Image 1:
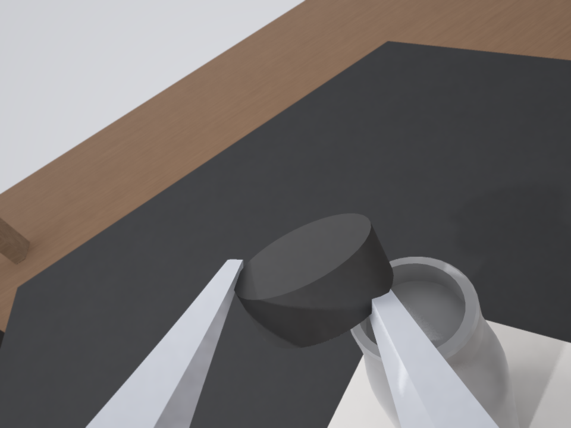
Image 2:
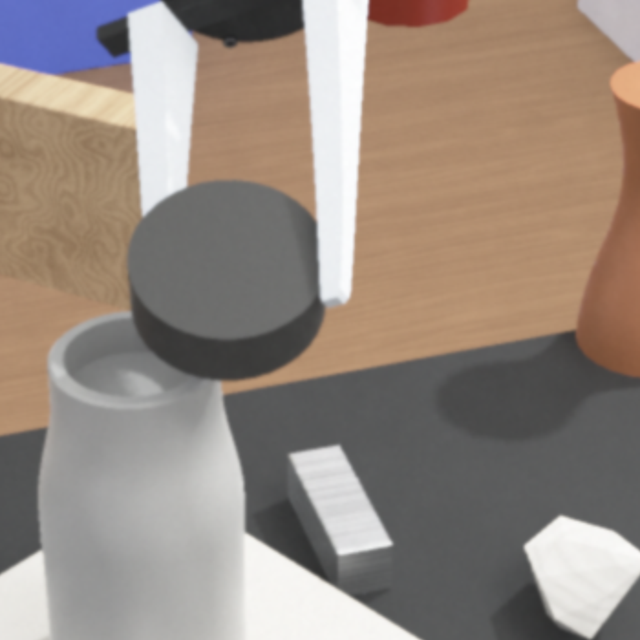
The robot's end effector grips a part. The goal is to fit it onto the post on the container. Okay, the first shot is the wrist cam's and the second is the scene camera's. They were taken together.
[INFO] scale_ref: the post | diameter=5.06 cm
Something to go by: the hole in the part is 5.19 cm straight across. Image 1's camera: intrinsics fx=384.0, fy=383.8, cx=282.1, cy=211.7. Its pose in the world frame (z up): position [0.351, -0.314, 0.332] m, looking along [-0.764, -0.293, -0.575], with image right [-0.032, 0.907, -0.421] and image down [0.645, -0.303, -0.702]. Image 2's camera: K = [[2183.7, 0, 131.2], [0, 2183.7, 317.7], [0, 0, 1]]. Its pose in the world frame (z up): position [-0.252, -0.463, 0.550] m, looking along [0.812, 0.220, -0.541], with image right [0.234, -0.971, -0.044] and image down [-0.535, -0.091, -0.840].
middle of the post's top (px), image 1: (408, 304)
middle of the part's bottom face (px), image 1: (323, 296)
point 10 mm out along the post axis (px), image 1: (402, 289)
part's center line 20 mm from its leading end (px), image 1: (300, 252)
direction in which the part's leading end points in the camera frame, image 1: [0.45, 0.86, 0.24]
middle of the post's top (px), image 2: (133, 355)
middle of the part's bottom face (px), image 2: (228, 301)
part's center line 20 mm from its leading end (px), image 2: (227, 258)
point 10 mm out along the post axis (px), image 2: (132, 327)
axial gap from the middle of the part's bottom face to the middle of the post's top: 20.5 mm
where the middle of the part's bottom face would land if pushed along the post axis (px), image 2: (229, 360)
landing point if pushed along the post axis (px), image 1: (341, 324)
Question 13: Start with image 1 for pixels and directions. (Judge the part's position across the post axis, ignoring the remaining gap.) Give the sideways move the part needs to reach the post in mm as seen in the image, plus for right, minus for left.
+27.6 mm
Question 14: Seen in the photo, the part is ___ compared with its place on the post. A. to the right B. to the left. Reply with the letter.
B
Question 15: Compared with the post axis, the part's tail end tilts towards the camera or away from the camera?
away
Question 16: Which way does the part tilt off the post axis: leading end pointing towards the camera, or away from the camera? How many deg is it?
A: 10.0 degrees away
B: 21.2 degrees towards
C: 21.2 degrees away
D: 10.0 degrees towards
B
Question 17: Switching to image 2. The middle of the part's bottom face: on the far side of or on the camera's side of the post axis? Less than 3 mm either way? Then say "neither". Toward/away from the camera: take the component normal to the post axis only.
camera's side
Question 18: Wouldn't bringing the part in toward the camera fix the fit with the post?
No
